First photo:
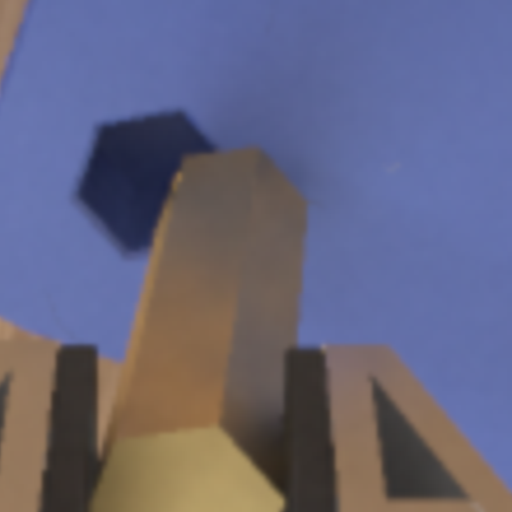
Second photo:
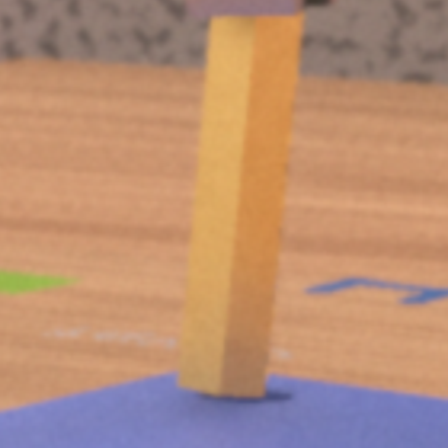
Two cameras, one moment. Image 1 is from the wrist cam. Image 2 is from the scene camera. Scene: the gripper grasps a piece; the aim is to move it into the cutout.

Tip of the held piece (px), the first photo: (233, 213)
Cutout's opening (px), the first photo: (154, 185)
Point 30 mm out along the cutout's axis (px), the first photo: (124, 419)
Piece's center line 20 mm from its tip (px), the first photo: (212, 334)
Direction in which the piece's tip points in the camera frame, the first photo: [0.07, -0.33, 0.94]
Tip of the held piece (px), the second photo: (221, 387)
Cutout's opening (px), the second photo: (246, 393)
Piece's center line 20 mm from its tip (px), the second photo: (243, 167)
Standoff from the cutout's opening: 1.2 mm
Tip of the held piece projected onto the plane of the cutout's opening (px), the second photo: (221, 401)
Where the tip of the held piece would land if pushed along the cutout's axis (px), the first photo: (233, 205)

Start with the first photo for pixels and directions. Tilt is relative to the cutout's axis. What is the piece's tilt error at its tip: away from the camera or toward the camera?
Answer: The tip is off by 5° away from the camera.

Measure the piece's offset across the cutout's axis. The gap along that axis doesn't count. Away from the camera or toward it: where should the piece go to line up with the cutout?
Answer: Toward it

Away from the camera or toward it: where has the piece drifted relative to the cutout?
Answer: Away from it

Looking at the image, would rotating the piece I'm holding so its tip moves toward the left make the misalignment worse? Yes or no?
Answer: No

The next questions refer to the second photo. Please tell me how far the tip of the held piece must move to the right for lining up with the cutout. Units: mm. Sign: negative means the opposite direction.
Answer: +2.3

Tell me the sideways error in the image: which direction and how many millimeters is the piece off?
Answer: Left, 2.3 mm
